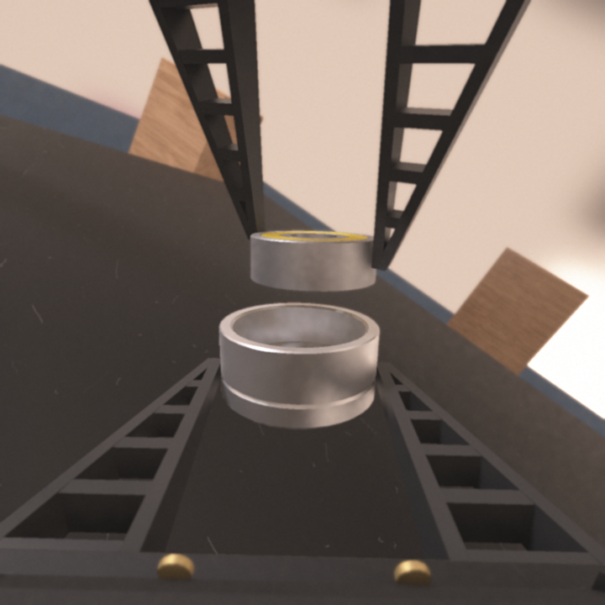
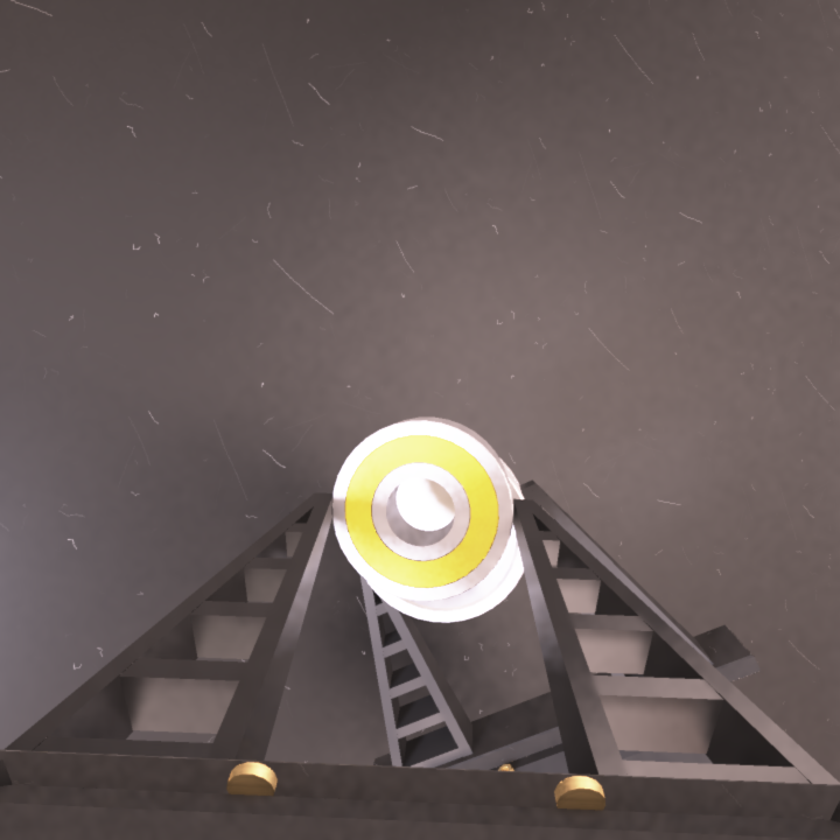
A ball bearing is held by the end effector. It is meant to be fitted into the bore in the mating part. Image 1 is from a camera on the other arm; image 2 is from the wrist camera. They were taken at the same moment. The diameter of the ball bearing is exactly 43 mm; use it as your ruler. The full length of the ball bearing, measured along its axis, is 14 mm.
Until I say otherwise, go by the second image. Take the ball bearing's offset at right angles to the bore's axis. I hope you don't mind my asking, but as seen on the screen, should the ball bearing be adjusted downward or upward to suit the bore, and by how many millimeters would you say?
Downward, 12.8 mm
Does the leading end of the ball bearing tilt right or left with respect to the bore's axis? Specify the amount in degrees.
0°
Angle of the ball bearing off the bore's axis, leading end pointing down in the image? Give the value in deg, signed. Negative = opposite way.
0
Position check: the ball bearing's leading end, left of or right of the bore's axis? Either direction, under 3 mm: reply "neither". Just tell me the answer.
neither
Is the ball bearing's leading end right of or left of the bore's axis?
left
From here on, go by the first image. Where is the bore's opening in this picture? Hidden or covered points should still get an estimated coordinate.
(299, 322)
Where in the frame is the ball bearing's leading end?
(312, 277)
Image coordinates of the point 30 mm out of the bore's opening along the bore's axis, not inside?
(301, 230)
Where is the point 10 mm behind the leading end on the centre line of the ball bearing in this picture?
(313, 248)
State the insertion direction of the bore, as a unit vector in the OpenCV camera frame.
[-0.02, 0.96, 0.26]
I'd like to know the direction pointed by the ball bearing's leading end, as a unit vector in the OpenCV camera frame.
[-0.02, 0.97, 0.26]
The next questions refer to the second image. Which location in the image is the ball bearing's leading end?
(427, 499)
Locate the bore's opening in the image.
(438, 534)
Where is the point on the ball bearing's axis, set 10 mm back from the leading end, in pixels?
(422, 507)
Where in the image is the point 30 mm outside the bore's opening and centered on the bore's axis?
(425, 570)
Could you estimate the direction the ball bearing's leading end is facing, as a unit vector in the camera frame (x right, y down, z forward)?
[0.15, -0.07, 0.99]
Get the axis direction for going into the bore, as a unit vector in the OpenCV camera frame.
[0.15, -0.08, 0.99]
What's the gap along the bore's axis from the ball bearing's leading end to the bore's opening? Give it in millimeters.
12.8 mm
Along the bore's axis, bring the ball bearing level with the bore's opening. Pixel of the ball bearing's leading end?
(433, 489)
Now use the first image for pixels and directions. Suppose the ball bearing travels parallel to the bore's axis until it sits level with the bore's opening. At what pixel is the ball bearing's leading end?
(311, 312)
